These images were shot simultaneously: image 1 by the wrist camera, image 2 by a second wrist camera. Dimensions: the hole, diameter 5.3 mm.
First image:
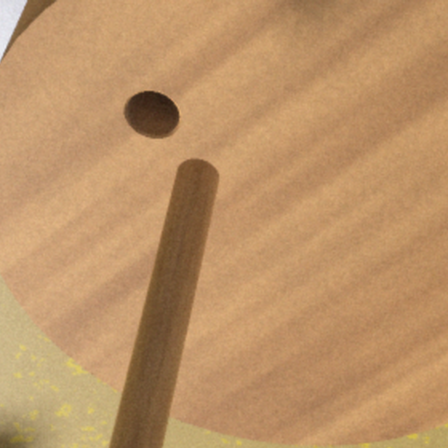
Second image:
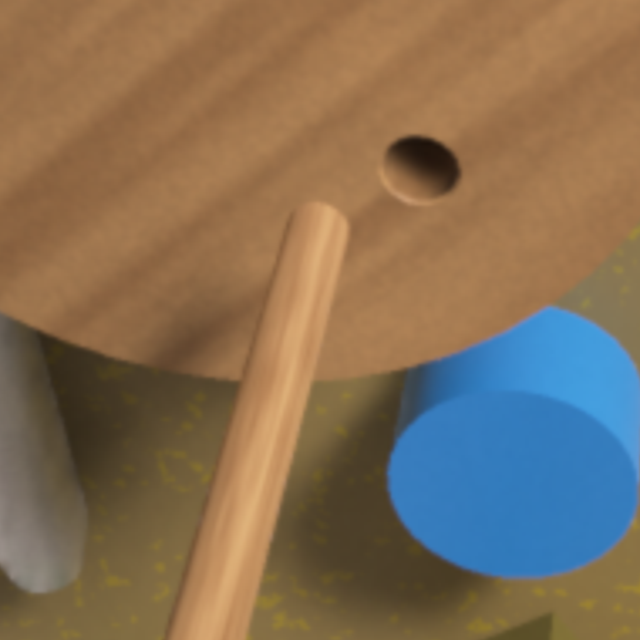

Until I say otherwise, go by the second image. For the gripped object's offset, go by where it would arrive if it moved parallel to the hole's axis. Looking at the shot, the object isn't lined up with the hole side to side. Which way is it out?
Left
